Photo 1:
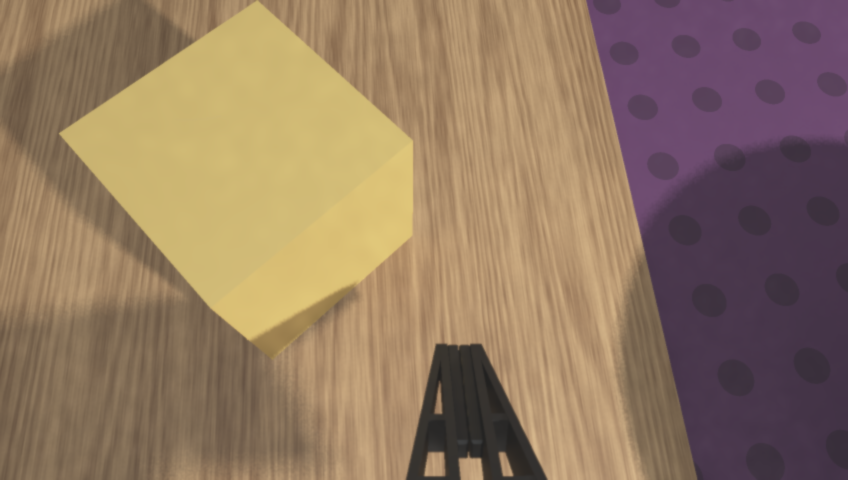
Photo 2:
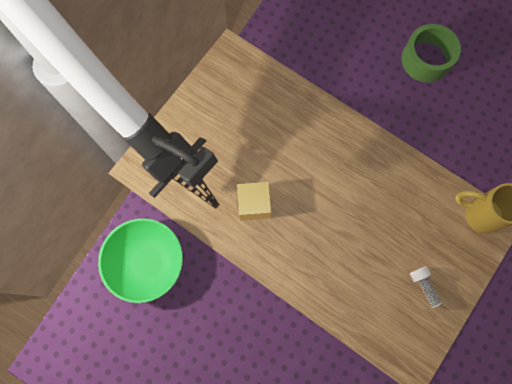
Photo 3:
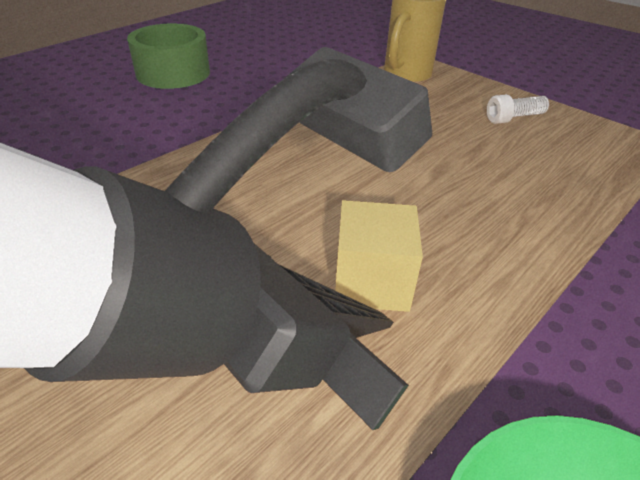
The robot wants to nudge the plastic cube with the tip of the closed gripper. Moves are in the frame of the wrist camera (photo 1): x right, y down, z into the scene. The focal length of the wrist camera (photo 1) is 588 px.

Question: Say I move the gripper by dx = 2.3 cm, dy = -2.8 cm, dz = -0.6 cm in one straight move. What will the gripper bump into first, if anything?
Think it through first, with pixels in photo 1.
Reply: Path of the gripper's tip: (458, 351) to (570, 224)
Height above the table: 3.3 cm to 4.9 cm
Nothing is in the way.
Answer: Nothing
